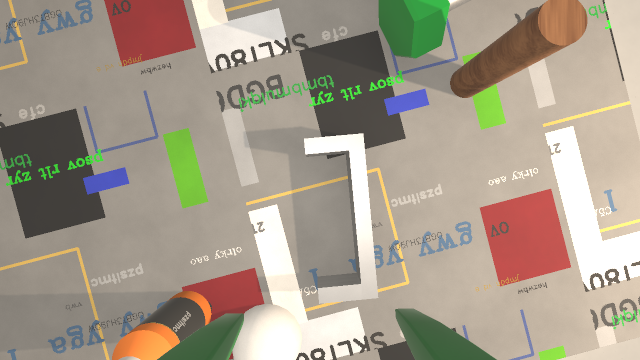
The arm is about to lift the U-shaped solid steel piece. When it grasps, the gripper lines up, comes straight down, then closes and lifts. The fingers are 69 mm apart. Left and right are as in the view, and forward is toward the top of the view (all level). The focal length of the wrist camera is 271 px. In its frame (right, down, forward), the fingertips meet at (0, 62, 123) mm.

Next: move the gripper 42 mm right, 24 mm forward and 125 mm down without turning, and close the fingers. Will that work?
No.

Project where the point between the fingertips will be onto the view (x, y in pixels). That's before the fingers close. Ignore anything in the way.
(363, 219)
